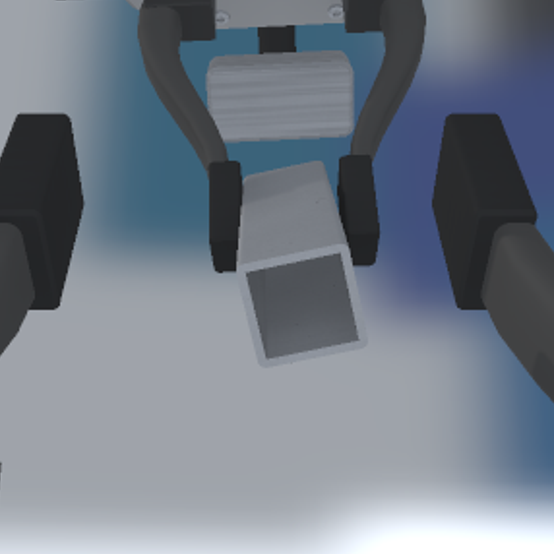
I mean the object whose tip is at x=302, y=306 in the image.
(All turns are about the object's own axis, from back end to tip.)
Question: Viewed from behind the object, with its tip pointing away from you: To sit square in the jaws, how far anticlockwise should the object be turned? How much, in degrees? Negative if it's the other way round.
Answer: 10
